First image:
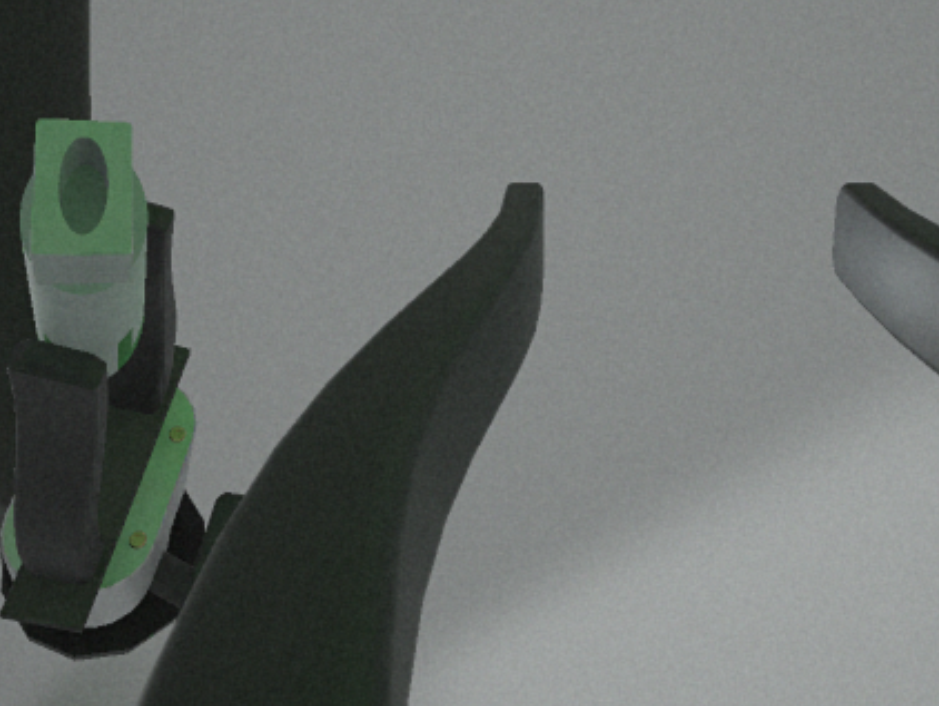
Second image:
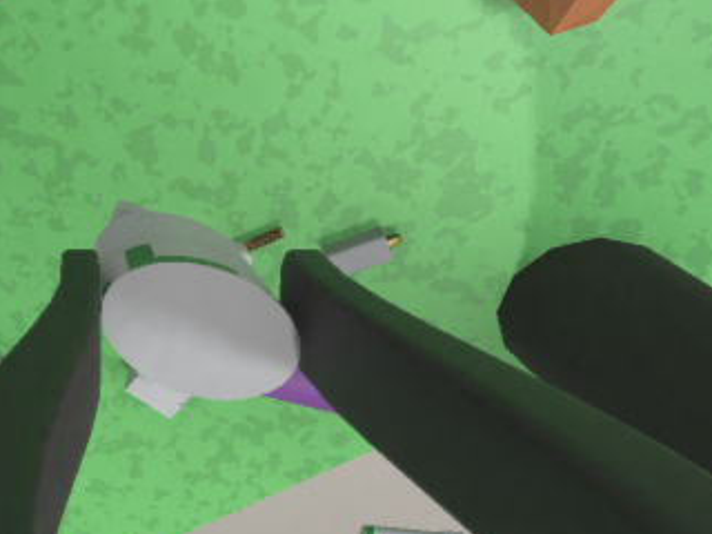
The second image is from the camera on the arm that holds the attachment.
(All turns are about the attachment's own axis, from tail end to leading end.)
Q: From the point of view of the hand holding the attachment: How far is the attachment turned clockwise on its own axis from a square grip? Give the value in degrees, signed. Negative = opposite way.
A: +20

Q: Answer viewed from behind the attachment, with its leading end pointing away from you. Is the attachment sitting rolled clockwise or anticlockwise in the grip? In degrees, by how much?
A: 20° clockwise

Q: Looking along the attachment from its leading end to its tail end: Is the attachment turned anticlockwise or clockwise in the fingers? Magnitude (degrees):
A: 20° anticlockwise

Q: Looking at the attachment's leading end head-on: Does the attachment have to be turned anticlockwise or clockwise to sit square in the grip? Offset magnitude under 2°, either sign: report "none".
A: clockwise
